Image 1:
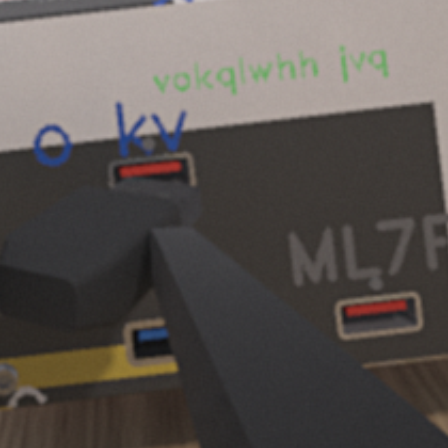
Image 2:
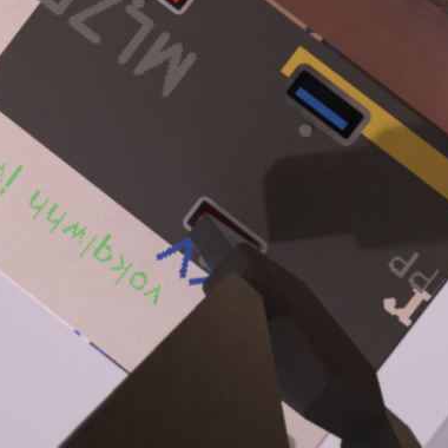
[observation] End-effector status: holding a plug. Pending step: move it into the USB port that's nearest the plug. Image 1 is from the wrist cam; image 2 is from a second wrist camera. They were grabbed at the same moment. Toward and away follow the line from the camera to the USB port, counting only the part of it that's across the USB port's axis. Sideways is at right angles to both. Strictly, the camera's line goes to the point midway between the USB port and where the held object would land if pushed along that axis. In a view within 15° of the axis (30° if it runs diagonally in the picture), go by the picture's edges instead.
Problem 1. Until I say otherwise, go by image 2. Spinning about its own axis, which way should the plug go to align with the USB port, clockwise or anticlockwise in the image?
It should go anticlockwise.
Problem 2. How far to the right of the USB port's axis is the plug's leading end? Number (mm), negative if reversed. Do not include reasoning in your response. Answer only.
+0.1
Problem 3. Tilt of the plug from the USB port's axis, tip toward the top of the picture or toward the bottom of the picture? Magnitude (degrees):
up, 19.4°
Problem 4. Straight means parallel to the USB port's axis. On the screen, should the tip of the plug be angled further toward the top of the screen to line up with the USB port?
No
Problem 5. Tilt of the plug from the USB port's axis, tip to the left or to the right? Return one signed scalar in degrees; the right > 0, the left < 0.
-26.3
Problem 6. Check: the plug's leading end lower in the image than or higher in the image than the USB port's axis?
higher
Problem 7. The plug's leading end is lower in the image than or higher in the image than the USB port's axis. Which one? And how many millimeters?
higher, 0.9 mm
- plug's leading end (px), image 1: (164, 195)
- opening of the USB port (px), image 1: (151, 176)
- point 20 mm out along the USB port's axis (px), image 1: (174, 216)
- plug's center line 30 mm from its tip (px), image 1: (66, 272)
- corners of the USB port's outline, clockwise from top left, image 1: (112, 165), (188, 156), (191, 186), (115, 195)
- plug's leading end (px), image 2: (222, 240)
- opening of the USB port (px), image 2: (225, 234)
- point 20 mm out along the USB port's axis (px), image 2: (215, 267)
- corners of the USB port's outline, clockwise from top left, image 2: (204, 199), (264, 246), (246, 270), (185, 222)
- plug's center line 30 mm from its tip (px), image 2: (315, 369)
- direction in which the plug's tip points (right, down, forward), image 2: [-0.41, -0.32, 0.86]
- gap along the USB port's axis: 8.0 mm
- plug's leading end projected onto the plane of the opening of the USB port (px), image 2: (225, 229)
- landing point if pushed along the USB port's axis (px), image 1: (155, 180)
